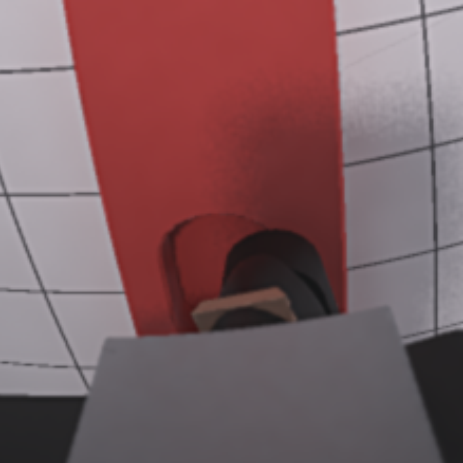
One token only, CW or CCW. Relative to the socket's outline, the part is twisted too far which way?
CCW
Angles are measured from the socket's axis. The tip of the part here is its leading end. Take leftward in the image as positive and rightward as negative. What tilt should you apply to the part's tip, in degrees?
3°
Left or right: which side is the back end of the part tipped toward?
Left
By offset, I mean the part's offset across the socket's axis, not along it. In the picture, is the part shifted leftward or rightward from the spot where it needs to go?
It's shifted rightward.
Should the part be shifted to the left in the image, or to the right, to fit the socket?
It should be shifted to the left.
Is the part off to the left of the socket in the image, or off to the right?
It's off to the right.
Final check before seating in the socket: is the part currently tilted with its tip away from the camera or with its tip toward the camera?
It is tilted with its tip 8° away from the camera.
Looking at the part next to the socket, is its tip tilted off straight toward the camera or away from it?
Its tip is tilted off away from the camera.
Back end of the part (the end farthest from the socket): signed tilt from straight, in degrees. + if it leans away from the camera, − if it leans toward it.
-8°
